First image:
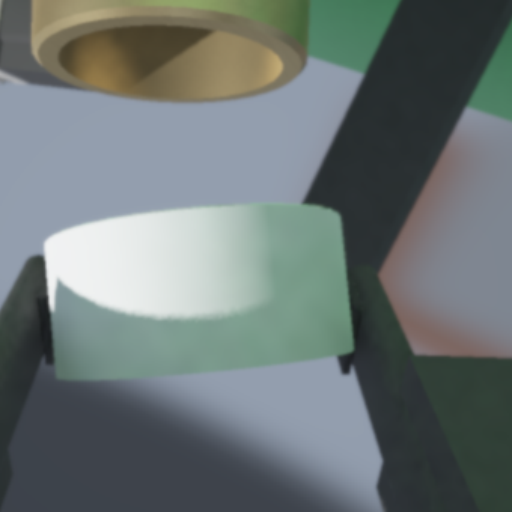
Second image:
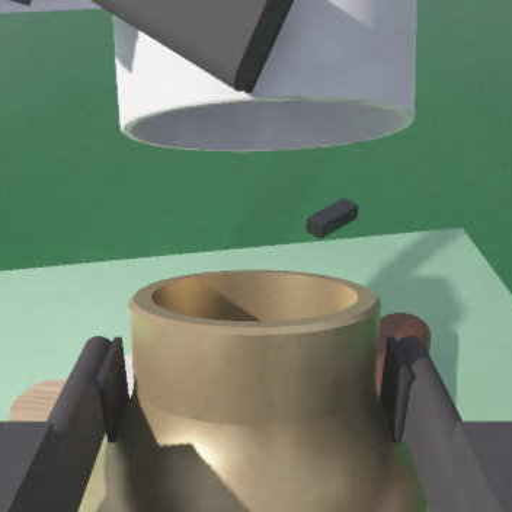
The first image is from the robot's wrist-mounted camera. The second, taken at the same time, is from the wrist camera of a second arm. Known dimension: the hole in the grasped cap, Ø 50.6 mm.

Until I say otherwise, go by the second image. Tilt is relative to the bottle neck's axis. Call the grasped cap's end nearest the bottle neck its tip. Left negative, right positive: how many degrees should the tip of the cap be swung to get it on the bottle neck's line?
-1.8°

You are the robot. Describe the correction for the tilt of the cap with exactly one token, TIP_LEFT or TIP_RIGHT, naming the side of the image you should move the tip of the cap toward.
TIP_LEFT

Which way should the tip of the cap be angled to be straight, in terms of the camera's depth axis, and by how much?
Away from the camera, 8.5°

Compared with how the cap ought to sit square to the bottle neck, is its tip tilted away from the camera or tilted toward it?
Toward it

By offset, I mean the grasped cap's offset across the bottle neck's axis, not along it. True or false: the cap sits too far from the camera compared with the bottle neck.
True

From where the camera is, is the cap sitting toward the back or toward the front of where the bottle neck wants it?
back

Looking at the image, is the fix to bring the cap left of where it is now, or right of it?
The fix is to bring it left.

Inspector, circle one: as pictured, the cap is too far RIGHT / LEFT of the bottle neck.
Right
